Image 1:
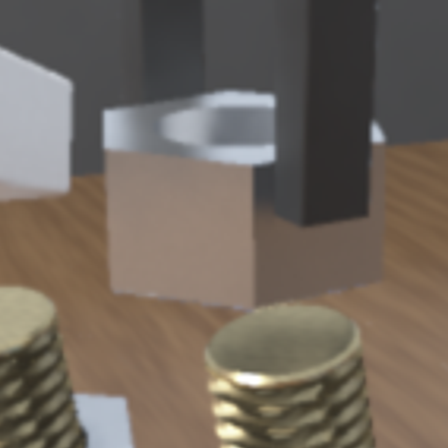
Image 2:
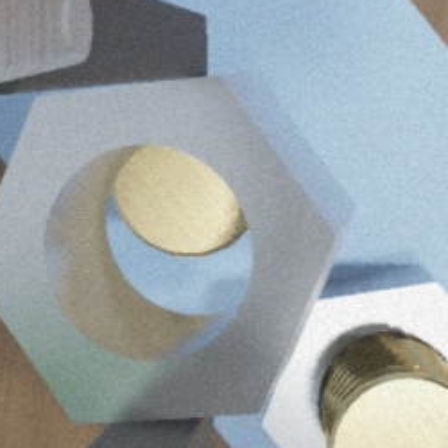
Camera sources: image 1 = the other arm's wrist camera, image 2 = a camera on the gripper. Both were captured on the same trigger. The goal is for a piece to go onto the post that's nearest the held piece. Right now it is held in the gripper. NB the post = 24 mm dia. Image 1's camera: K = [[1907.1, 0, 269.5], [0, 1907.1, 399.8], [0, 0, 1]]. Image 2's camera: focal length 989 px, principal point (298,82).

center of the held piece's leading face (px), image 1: (241,262)
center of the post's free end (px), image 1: (281,339)
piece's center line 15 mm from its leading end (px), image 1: (240,162)
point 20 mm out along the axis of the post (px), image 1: (262,216)
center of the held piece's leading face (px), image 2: (194,222)
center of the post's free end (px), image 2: (188,178)
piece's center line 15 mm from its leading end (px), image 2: (160,244)
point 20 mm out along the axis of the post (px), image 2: (173,188)
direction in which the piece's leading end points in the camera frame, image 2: [0.17, -0.03, 0.99]
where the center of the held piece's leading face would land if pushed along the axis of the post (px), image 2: (201,214)
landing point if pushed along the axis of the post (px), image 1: (253,331)
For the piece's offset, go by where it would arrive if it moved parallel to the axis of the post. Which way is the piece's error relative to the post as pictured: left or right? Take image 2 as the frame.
Right
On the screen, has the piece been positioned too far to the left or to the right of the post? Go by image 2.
It has been positioned too far to the right.
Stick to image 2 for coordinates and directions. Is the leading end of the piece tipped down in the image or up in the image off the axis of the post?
up
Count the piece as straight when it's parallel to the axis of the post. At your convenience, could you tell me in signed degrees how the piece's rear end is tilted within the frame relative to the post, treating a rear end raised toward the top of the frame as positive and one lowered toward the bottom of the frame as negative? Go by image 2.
-3°
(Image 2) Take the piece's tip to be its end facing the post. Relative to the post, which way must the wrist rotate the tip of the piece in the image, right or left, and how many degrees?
Left, 10 degrees
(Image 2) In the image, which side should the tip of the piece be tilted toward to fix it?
Left
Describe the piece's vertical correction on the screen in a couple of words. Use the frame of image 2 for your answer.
Move it up
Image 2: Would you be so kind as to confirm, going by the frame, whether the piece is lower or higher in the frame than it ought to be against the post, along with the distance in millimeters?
Lower, 5 mm
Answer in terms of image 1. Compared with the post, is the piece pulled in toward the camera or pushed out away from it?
Pushed out
